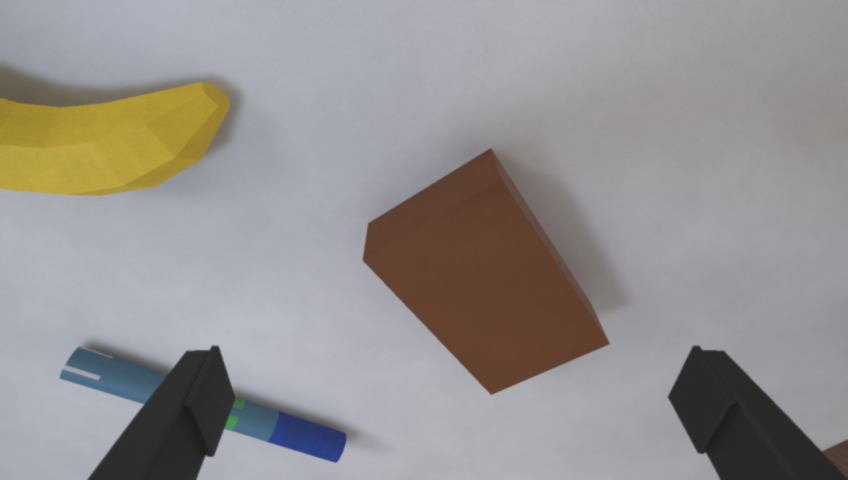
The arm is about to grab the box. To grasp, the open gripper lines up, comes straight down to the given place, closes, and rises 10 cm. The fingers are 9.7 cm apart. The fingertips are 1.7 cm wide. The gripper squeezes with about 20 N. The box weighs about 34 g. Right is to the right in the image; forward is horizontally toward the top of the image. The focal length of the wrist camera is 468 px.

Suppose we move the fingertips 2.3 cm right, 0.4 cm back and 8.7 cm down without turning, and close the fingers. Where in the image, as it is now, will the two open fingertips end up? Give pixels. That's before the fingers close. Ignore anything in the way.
[368, 191] and [626, 194]

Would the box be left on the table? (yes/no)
yes

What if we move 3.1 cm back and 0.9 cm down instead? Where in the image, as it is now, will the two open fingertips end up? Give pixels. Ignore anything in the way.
[266, 422] and [628, 421]
